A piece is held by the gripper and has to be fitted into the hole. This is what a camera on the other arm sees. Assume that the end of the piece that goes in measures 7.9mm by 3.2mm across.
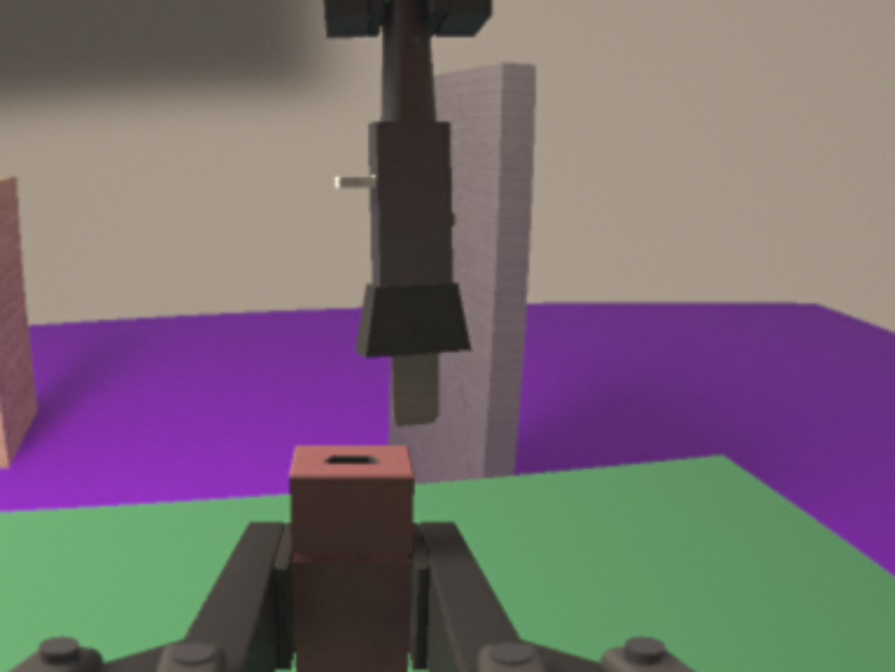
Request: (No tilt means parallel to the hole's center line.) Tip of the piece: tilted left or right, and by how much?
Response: Right by 2°

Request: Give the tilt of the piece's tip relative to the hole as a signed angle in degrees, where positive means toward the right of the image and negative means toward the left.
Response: +2°

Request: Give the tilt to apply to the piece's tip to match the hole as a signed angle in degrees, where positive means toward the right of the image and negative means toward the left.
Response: -2°

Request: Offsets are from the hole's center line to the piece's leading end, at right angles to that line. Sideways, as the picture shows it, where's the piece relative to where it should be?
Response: Too far right

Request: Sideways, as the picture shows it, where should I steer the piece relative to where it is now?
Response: Further left

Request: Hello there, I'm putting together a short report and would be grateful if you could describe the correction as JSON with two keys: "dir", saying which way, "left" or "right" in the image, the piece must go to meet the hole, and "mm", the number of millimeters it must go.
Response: {"dir": "left", "mm": 10}

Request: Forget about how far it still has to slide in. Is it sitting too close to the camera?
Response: No
